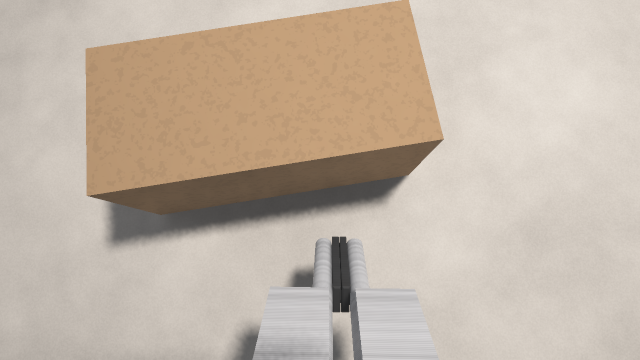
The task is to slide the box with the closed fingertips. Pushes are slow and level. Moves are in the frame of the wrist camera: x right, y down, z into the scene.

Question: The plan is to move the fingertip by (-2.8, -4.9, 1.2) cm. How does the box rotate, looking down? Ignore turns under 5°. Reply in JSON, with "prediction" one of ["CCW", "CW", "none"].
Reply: {"prediction": "none"}

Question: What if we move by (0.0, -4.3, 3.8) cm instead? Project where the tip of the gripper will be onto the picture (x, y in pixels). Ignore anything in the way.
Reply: (334, 138)

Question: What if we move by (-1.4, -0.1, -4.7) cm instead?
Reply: (285, 283)

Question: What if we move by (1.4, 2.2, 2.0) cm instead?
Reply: (369, 292)

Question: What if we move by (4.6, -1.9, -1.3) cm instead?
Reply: (487, 193)

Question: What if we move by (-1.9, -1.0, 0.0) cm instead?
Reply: (283, 219)

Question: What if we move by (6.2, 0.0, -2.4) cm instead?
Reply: (564, 264)

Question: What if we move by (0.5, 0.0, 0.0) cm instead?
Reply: (353, 247)
